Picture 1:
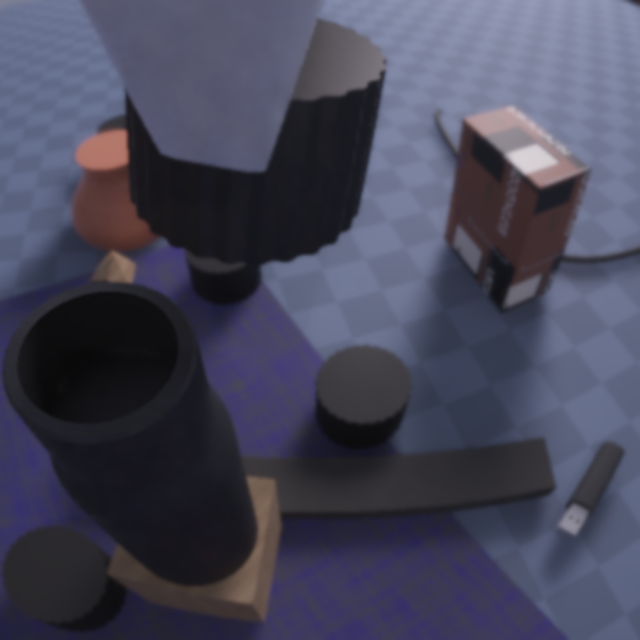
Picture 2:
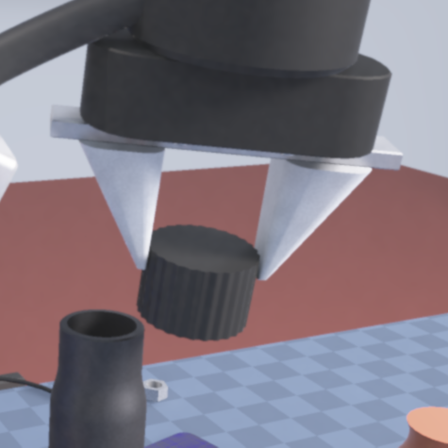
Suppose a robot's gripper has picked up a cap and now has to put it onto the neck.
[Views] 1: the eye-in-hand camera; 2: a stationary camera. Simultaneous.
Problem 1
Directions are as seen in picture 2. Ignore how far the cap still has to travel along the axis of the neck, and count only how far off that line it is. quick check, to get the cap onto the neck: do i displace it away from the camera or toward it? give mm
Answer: away from the camera, 14.2 mm

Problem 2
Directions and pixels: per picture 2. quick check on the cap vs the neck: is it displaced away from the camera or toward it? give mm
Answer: toward the camera, 14.2 mm

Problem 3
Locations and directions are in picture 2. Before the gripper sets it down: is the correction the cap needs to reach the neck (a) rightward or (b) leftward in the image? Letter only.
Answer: b

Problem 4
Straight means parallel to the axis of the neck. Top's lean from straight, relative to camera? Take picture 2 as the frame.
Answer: 7° toward the camera.

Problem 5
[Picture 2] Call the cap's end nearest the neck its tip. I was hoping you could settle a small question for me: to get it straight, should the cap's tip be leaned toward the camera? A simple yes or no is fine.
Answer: Yes

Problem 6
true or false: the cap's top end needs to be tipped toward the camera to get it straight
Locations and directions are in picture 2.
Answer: false

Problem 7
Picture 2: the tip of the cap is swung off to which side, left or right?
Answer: left

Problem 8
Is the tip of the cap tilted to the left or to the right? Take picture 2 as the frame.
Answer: The tip is tilted to the left.
